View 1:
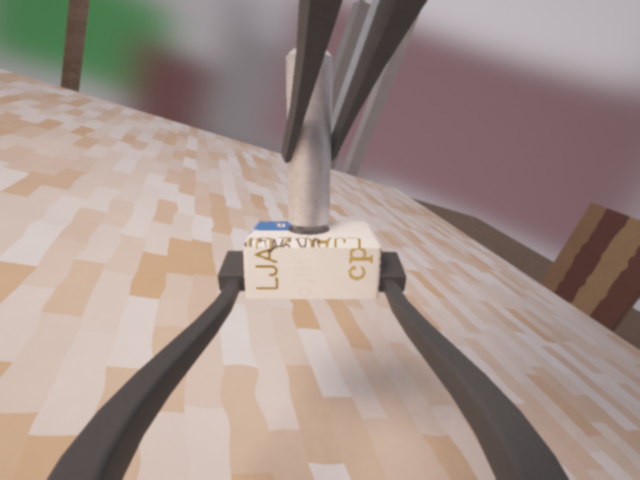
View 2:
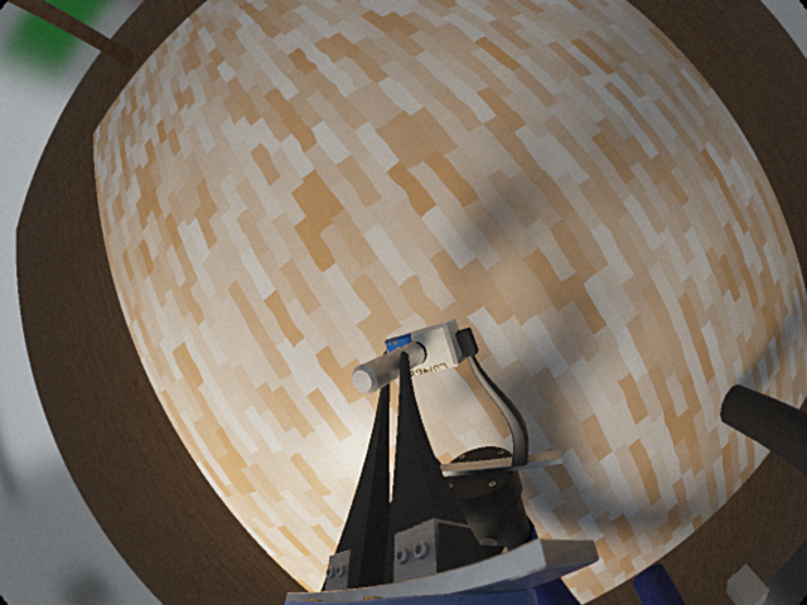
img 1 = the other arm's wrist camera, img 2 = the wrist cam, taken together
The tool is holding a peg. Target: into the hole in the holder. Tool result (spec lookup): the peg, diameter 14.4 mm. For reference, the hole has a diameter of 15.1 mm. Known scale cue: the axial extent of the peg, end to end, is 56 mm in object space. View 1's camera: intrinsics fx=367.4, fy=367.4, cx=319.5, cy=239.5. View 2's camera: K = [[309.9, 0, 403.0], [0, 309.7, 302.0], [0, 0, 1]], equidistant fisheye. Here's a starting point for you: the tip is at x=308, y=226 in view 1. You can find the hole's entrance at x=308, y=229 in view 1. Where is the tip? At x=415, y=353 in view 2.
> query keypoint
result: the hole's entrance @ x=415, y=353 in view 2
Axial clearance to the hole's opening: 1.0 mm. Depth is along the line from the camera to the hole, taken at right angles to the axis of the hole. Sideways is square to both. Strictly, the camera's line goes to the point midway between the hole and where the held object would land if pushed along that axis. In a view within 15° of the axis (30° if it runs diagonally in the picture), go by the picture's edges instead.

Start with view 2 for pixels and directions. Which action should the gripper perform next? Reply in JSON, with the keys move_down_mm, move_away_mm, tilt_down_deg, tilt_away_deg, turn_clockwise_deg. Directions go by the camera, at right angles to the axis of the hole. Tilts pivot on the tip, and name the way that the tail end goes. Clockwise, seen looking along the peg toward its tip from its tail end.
{"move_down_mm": 0.0, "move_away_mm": 0.0, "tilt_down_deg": 0, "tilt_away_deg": 0, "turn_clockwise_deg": 0}

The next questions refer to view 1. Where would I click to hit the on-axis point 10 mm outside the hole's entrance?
x=308, y=201

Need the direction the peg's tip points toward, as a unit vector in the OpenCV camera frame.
[-0.01, 0.95, 0.31]

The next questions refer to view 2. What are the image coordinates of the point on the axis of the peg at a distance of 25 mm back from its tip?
x=395, y=364

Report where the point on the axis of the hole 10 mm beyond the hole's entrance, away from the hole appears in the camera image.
x=408, y=357

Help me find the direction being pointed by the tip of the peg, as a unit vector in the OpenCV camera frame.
[0.47, -0.09, 0.88]

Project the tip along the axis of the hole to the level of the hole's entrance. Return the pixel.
x=415, y=353

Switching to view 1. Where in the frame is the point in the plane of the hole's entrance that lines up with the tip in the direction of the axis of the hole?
x=308, y=229

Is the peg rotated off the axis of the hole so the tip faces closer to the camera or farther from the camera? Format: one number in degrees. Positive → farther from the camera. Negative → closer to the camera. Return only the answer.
0
